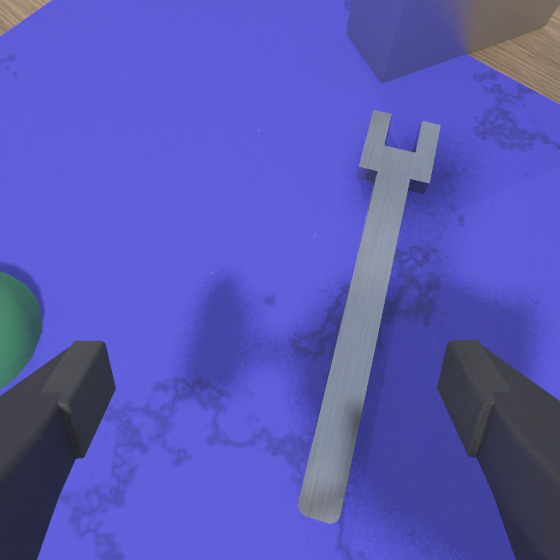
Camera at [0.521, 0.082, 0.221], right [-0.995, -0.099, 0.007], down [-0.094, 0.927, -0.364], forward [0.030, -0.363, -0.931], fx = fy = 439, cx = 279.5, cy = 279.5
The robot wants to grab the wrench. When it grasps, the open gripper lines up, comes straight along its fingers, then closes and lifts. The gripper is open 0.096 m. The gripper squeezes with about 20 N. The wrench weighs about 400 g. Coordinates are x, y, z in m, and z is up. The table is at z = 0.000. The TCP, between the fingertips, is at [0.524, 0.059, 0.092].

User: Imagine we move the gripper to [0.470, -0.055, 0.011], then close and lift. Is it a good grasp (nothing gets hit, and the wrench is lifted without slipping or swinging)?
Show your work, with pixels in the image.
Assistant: Open fingertips: [308, 196] and [481, 196]
Their height above the table: 0.011 m
Way in: clear.
The fingers overlap it by 0.009 m from their tips.
Width at the pads: 0.022 m
Once gripped, the pads press on it about 25° from head-on.
Weight: about 400 g
Center of mass: [371, 269]
That's more twist than the pads can resist.
Answer: No.

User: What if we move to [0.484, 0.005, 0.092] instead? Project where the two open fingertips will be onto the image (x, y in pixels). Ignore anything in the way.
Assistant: [267, 216] and [555, 216]

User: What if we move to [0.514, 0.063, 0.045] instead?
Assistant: [175, 399] and [423, 398]

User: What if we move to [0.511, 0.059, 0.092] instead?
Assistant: [155, 370] and [485, 369]

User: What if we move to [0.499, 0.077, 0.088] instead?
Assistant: [189, 441] and [526, 440]

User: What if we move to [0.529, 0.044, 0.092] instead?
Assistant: [105, 312] and [420, 312]

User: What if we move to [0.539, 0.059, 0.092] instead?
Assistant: [60, 360] and [389, 360]

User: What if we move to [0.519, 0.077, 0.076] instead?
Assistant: [132, 434] and [441, 434]
